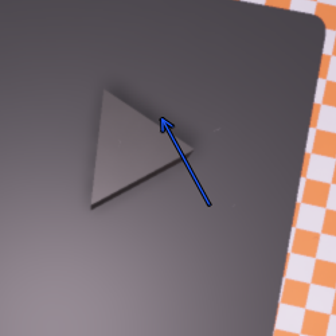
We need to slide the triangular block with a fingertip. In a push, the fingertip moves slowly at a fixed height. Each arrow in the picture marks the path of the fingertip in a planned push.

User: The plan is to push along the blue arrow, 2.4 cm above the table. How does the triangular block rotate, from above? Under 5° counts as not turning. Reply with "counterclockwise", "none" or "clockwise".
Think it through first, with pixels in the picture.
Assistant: The push goes from [209, 204] to [162, 119].
In the picture, it goes mostly up.
The center of mass is at [128, 152].
The push's line passes right of the center of mass.
Pushing up, right of the center of mass, turns it counterclockwise.
Answer: counterclockwise
